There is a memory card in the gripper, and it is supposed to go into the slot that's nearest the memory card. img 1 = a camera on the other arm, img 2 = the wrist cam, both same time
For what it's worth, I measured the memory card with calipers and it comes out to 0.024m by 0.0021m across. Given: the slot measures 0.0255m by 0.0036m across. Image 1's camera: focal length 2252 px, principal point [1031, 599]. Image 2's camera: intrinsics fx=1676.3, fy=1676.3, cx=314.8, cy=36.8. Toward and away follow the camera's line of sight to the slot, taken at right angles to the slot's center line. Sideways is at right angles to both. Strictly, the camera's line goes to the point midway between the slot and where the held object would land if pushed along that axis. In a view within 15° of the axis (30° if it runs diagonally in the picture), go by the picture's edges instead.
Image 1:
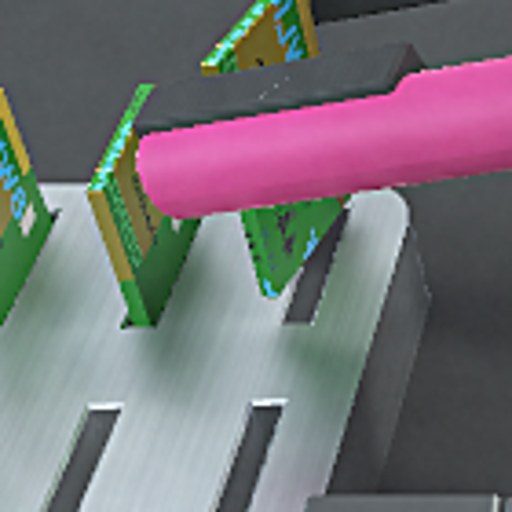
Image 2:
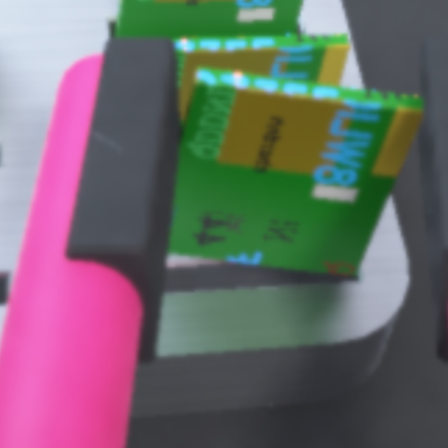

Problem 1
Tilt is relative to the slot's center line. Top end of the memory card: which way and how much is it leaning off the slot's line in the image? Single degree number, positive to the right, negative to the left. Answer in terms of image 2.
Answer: 2.4°
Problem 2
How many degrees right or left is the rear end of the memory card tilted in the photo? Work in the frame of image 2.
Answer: 2.4° right.
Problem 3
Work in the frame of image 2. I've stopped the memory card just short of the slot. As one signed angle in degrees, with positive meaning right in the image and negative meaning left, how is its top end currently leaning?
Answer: 2.4°
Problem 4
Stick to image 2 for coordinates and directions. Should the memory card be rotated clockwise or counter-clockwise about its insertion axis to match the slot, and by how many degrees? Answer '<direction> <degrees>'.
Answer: counter-clockwise 10.6
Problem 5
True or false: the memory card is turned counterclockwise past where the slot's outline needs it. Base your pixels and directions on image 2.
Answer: False
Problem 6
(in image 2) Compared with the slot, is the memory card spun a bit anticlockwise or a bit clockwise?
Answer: clockwise
